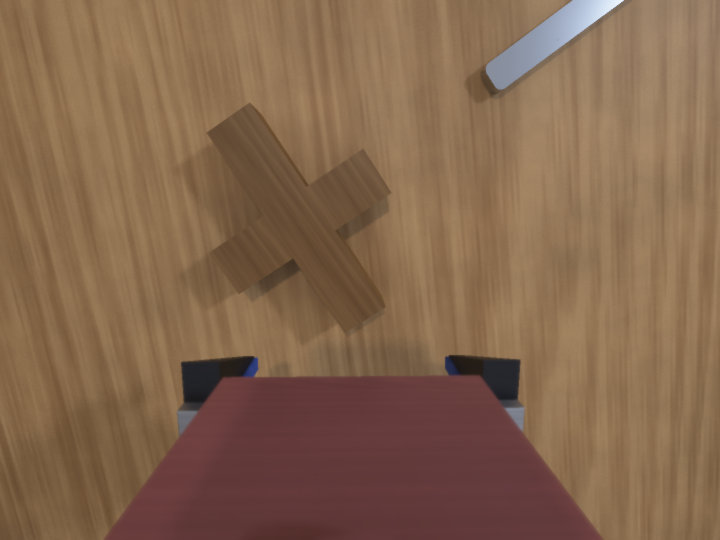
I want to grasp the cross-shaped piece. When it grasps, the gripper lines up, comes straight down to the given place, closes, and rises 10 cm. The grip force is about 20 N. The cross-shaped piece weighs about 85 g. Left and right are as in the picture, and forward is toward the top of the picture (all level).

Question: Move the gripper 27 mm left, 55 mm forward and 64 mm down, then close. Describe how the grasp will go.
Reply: It's held firmly, and lifts cleanly.

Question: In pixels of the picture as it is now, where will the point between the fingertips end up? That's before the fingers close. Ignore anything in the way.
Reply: [302, 222]

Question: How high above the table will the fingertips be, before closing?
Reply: 16 mm

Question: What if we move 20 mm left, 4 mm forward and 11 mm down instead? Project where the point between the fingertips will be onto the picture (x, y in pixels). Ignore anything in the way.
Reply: [305, 344]

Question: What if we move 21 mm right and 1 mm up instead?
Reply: [402, 362]
